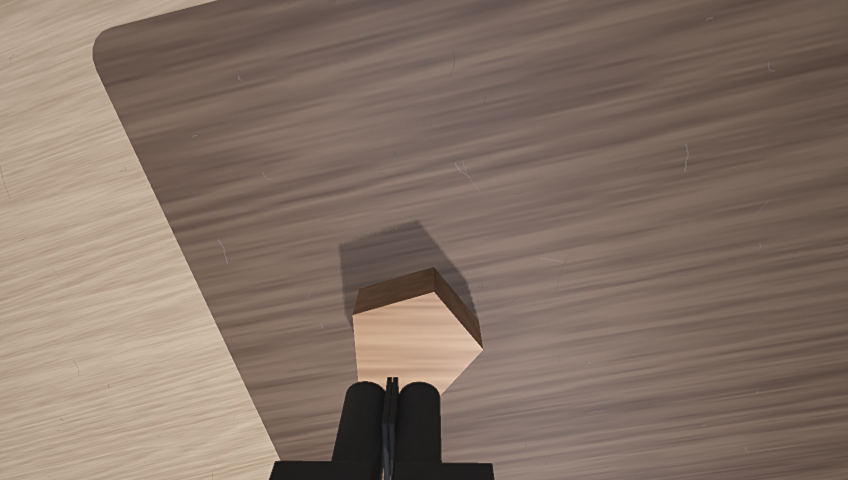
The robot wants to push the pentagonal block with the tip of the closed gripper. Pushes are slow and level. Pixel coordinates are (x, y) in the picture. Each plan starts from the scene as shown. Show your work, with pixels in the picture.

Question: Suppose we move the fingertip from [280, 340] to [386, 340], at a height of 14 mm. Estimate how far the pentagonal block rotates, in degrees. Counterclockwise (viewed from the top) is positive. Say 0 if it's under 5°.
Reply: Center of mass: [413, 334]
Looking along the push, its line passes 1 mm right of the center of mass.
That leaves almost no lever to turn it.
Answer: 0

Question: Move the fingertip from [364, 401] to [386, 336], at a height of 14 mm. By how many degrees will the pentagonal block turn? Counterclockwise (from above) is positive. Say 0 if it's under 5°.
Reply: Center of mass: [413, 334]
Looking along the push, its line passes 12 mm left of the center of mass.
Pushing on the left turns it clockwise.
Answer: -22

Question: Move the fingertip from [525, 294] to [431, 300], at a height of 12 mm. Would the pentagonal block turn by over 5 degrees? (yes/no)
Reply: Center of mass: [413, 334]
Looking along the push, its line passes 19 mm right of the center of mass.
Pushing on the right turns it counterclockwise.
Answer: yes

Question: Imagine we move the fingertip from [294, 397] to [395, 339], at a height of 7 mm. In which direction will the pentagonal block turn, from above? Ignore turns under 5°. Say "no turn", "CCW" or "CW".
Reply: Center of mass: [413, 334]
Looking along the push, its line passes 1 mm left of the center of mass.
That leaves almost no lever to turn it.
Answer: no turn

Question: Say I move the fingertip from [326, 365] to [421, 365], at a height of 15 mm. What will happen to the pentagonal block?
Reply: Center of mass: [413, 334]
Looking along the push, its line passes 15 mm right of the center of mass.
Pushing on the right turns it counterclockwise.
Answer: It slides, and turns counterclockwise by about 40° (seen from above).

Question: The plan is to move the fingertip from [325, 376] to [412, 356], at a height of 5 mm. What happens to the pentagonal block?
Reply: Center of mass: [413, 334]
Looking along the push, its line passes 17 mm right of the center of mass.
Pushing on the right turns it counterclockwise.
Answer: It slides, and turns counterclockwise by about 30° (seen from above).

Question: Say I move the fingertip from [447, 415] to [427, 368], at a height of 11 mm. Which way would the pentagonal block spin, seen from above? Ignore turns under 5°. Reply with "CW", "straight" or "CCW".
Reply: Center of mass: [413, 334]
The line of the push goes through the center of mass.
That leaves almost no lever to turn it.
Answer: straight

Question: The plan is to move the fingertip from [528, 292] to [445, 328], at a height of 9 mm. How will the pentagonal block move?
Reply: Center of mass: [413, 334]
Looking along the push, its line passes 6 mm left of the center of mass.
Pushing on the left turns it clockwise.
Answer: It slides, and turns clockwise by about 15° (seen from above).
